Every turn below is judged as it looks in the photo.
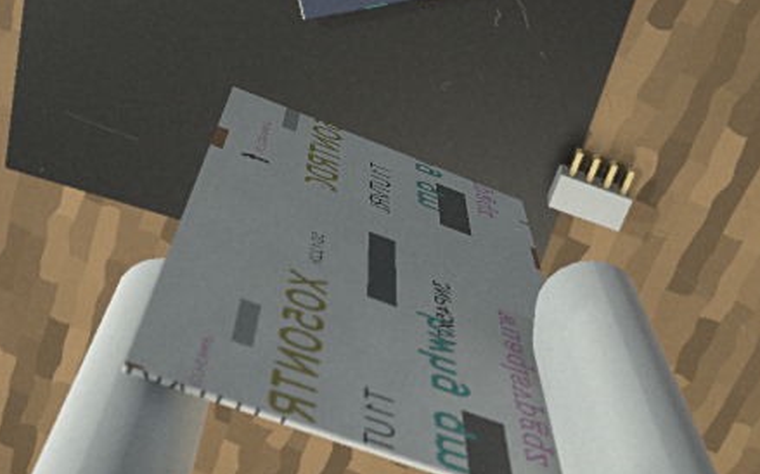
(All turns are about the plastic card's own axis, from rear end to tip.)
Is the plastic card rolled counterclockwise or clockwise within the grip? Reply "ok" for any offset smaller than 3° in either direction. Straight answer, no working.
clockwise

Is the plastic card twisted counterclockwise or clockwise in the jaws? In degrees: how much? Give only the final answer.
clockwise, 22.3°
